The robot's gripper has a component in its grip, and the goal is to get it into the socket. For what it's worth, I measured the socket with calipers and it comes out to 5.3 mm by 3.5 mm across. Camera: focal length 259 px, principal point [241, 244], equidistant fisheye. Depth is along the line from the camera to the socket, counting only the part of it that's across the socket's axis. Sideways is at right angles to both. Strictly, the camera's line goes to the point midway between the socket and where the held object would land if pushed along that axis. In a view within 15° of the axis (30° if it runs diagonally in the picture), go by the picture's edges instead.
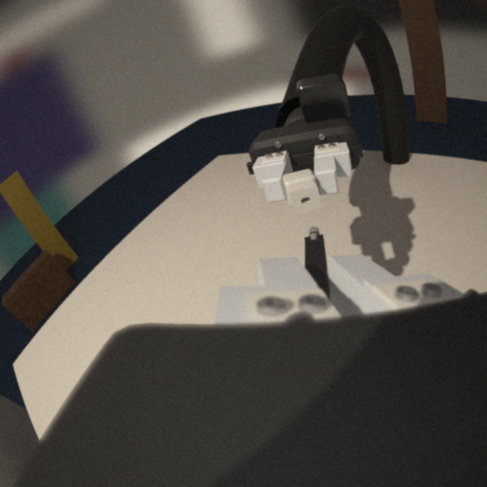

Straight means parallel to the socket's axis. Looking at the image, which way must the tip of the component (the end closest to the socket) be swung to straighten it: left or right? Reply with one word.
left

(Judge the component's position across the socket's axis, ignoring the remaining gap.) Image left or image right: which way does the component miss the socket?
Image left

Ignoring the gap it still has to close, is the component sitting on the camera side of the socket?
No

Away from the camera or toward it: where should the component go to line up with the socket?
Toward it

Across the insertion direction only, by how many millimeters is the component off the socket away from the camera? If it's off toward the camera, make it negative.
+1.6 mm

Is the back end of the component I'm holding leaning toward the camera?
Yes.

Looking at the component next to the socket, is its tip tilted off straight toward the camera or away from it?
Its tip is tilted off away from the camera.
